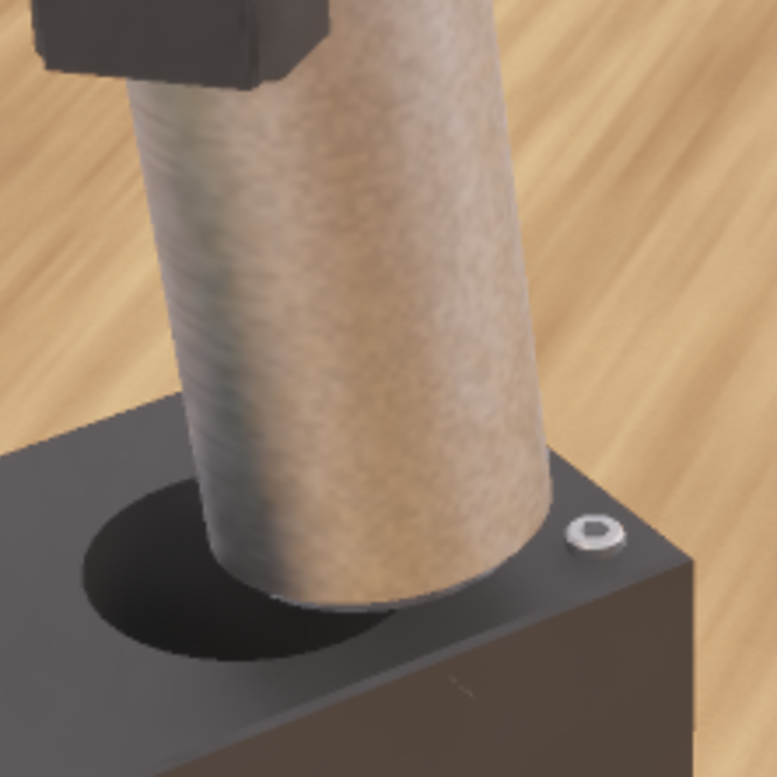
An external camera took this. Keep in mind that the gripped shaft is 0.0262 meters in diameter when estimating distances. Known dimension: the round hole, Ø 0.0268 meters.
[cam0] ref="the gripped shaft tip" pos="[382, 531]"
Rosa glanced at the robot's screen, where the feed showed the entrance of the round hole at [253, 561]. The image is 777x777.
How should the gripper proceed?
Tilt the gripped shaft's top 4.7 degrees right and 2.4 degrees towards the camera, pivoting on its tip. Shift the gripped shaft 10.0 mm left and 4.5 mm away from the camera. Then slide it straight in.
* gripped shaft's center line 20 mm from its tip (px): [347, 299]
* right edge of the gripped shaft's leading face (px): [527, 511]
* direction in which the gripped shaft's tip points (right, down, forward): [0.15, 0.81, 0.57]
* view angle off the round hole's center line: 56.2 degrees
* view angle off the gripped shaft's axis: 58.9 degrees
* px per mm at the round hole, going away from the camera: 7.2
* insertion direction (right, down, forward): [0.07, 0.79, 0.60]
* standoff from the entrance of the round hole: 4.9 mm
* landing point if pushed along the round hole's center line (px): [385, 584]
